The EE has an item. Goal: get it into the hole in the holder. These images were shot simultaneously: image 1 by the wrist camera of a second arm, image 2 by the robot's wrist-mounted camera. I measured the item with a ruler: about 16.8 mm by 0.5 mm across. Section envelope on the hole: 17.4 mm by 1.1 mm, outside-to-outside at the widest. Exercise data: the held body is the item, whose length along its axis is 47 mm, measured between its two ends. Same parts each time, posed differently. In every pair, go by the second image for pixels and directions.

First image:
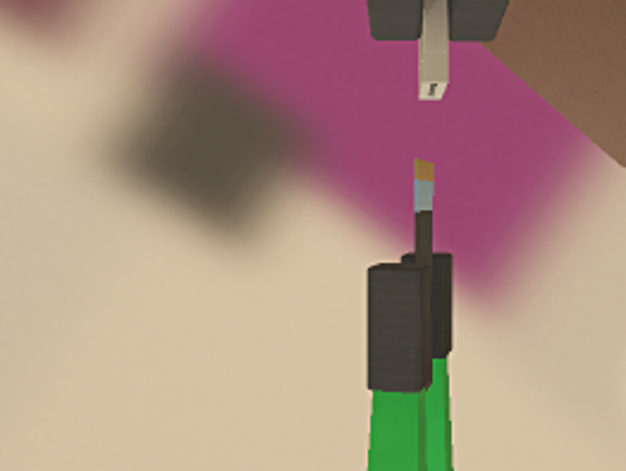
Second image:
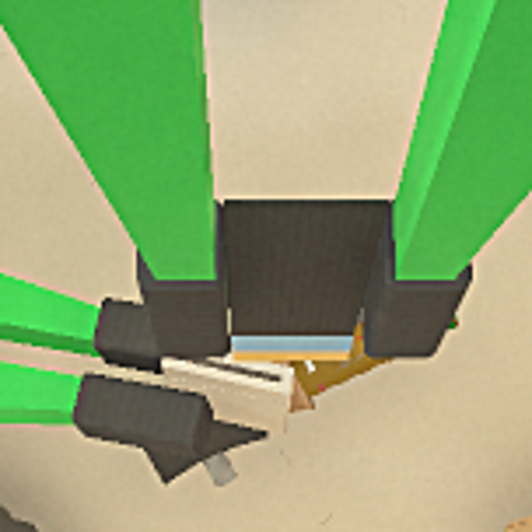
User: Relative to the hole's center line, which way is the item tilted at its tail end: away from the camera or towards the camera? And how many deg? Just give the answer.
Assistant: 0°

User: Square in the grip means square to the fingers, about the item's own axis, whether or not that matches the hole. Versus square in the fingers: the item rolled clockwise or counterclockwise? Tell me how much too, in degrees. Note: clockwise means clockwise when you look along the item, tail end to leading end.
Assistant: 0°

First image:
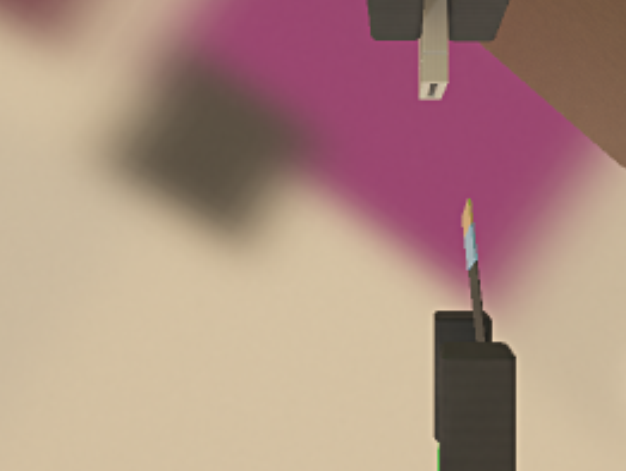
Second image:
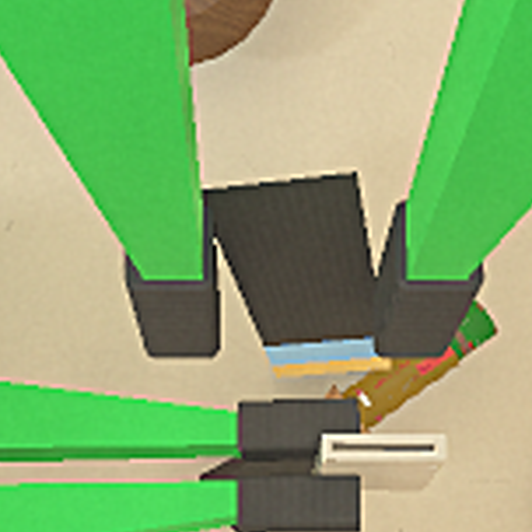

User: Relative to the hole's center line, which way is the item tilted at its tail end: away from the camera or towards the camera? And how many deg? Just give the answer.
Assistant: away, 1°

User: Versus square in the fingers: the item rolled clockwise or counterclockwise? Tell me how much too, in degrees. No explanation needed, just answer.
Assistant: clockwise, 1°

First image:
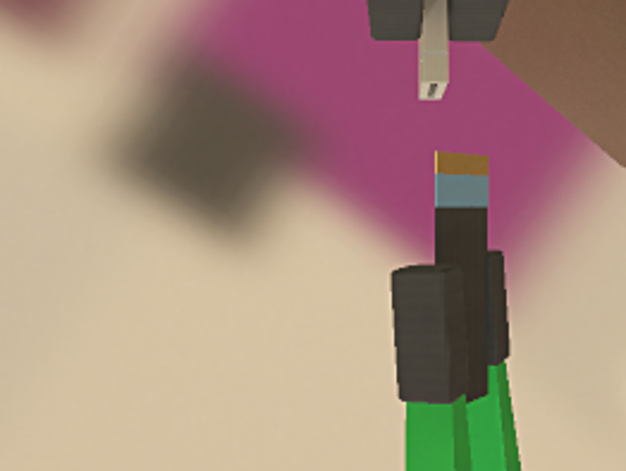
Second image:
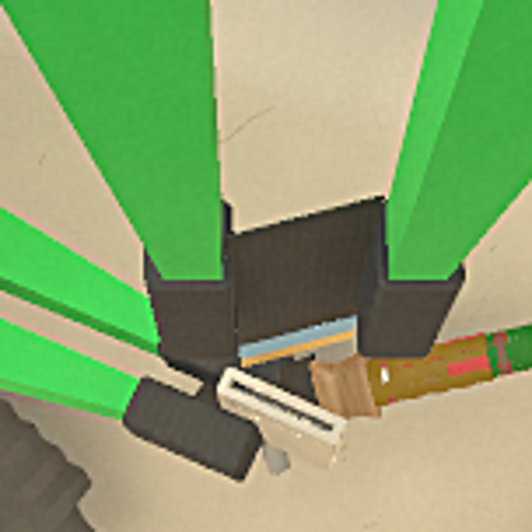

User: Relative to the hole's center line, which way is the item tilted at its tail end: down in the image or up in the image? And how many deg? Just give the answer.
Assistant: 0°

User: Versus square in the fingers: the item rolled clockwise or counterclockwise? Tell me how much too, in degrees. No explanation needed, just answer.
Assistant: counterclockwise, 15°
